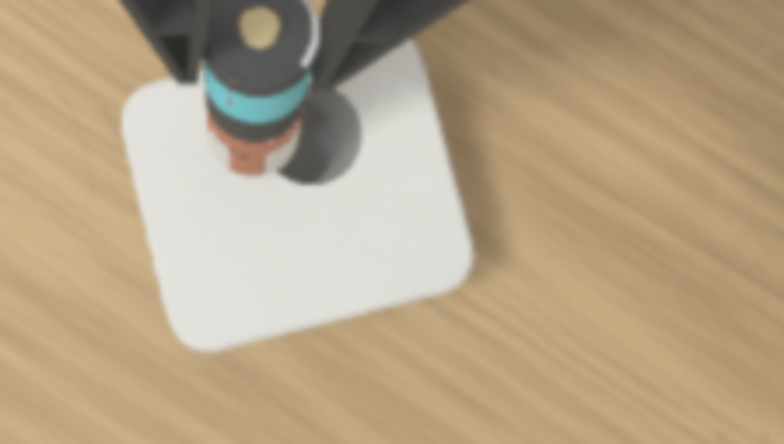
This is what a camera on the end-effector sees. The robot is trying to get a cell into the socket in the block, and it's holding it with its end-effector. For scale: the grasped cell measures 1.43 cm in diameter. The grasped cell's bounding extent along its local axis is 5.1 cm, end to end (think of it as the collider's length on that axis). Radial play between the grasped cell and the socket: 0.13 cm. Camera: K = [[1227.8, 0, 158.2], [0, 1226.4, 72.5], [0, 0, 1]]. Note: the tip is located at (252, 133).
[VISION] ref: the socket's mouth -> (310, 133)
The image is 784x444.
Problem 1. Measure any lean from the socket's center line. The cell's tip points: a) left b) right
b
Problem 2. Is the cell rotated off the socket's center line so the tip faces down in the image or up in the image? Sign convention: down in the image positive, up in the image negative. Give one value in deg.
11
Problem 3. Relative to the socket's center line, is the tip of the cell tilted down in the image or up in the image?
Down
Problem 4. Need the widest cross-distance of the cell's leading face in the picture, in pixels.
90
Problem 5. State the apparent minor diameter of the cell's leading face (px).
86
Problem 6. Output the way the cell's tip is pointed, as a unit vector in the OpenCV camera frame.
[0.05, 0.30, 0.95]
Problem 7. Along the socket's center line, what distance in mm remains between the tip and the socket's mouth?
Unclear from nearly end-on: probably 0 to 18 mm. A side view would help.
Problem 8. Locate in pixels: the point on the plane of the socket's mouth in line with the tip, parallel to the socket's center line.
(250, 134)
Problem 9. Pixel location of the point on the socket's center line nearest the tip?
(313, 132)
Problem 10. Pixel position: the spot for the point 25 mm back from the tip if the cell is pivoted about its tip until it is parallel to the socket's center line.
(270, 122)
